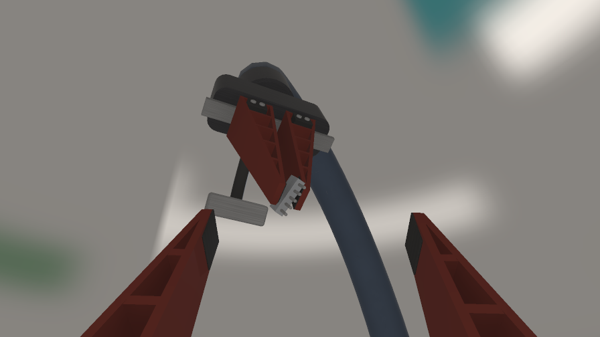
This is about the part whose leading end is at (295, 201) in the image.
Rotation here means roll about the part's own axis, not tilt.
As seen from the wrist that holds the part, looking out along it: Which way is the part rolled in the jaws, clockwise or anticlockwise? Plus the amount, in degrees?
20° anticlockwise
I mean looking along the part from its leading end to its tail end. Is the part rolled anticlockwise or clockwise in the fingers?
Clockwise
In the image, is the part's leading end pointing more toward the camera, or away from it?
Toward
